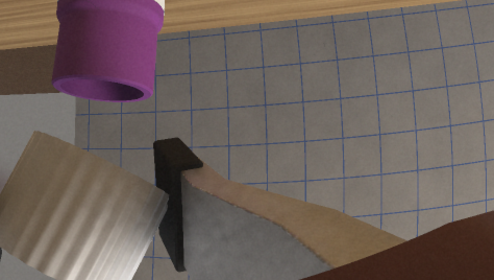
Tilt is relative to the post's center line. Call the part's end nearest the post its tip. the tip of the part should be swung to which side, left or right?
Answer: left
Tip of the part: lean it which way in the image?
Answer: Left
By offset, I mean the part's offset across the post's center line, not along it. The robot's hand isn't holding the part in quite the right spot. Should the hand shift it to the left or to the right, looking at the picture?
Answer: It should shift it to the left.
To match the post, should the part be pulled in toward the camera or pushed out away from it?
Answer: Pushed out
